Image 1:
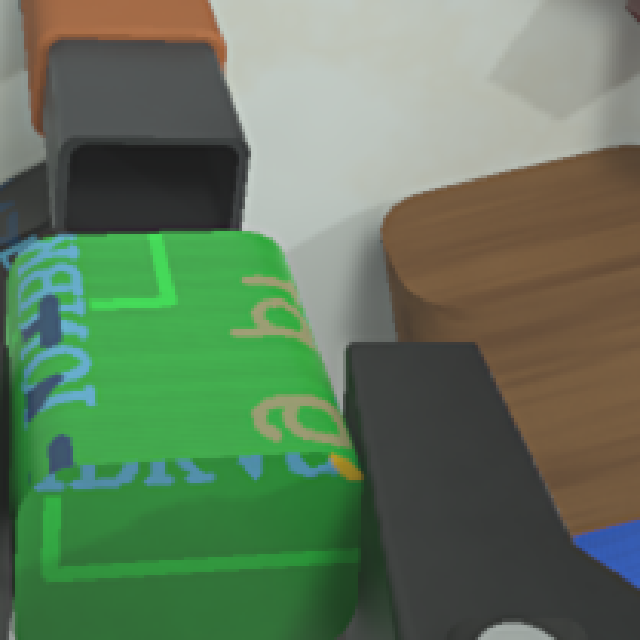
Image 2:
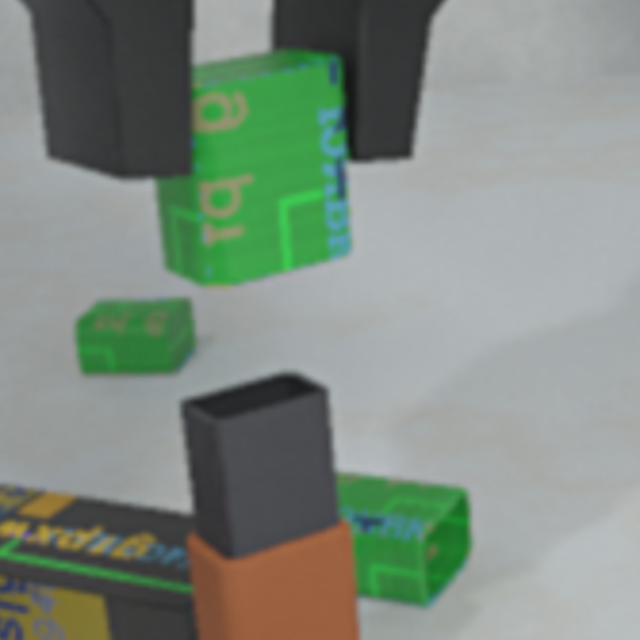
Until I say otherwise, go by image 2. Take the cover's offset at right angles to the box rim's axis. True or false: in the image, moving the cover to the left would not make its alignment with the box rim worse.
True
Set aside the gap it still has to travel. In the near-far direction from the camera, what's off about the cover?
It's too far from the camera.
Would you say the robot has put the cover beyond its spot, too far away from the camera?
Yes
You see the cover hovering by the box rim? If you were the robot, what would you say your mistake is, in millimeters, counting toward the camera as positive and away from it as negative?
-1.1 mm
